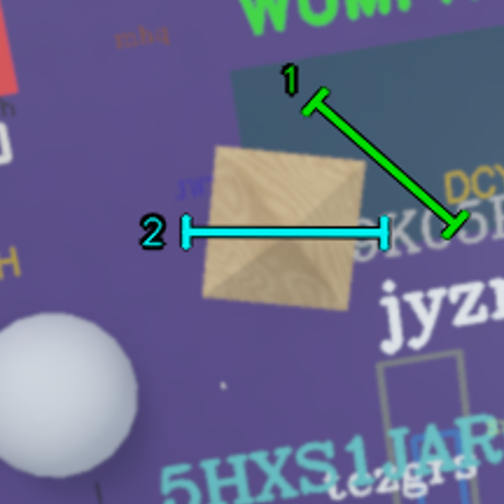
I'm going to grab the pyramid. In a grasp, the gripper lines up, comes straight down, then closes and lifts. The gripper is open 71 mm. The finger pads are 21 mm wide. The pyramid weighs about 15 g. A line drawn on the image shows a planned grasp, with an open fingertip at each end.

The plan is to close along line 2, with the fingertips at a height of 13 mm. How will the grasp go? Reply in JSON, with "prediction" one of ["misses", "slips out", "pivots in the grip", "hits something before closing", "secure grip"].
{"prediction": "slips out"}
